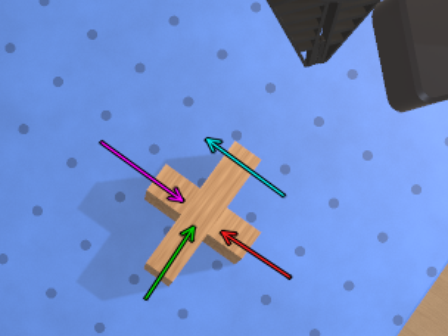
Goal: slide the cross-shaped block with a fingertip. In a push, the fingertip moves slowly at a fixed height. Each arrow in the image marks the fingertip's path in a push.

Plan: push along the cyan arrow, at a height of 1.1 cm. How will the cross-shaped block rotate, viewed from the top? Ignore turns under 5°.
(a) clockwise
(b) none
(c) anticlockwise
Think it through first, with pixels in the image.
The push goes from (283, 195) to (207, 139).
In the image, it goes mostly left.
The center of mass is at (201, 215).
The push's line passes above the center of mass.
Pushing left, above the center of mass, turns it counterclockwise.
Answer: c
